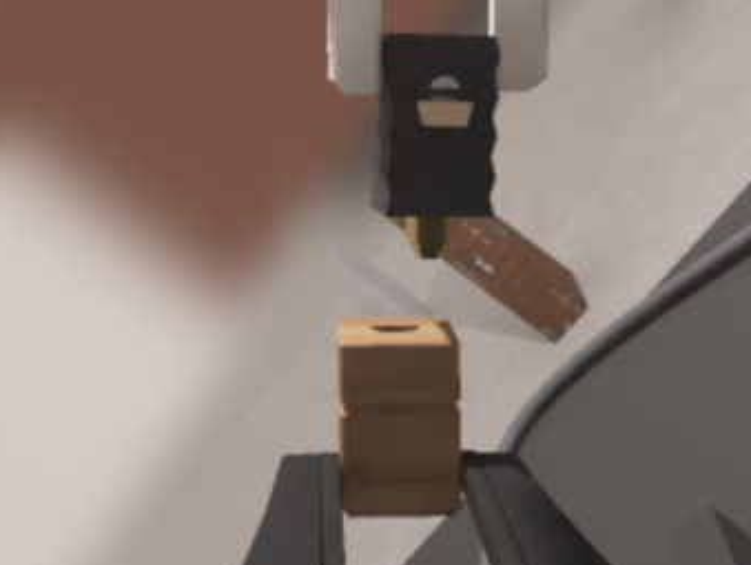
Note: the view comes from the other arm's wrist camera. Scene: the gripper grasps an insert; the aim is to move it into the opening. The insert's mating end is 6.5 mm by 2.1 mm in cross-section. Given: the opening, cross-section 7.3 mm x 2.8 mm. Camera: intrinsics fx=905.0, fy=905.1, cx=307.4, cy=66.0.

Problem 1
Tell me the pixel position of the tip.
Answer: (428, 258)

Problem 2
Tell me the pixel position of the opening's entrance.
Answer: (395, 328)

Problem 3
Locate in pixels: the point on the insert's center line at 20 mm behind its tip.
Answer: (433, 115)

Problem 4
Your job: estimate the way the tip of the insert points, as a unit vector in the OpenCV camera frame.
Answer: [-0.03, 1.00, 0.04]

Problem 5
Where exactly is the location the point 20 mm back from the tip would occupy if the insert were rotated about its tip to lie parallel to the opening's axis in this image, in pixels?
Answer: (426, 114)

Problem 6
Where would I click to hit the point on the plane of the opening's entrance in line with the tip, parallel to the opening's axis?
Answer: (429, 327)

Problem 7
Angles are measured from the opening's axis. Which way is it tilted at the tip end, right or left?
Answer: left

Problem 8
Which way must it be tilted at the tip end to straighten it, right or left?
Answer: right

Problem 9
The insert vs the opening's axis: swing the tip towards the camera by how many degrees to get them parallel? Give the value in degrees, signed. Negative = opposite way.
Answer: +2
